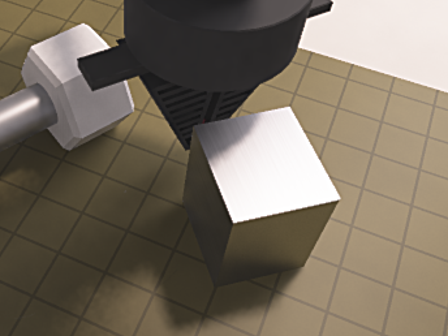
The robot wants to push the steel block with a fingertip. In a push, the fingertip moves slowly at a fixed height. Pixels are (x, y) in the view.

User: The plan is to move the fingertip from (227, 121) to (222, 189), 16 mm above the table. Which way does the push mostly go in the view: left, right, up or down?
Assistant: down

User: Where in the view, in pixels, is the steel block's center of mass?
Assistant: (251, 199)

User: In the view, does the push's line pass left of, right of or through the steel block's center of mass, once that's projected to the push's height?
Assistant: Left of it

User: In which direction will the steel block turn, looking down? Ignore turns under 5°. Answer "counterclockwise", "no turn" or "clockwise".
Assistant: counterclockwise
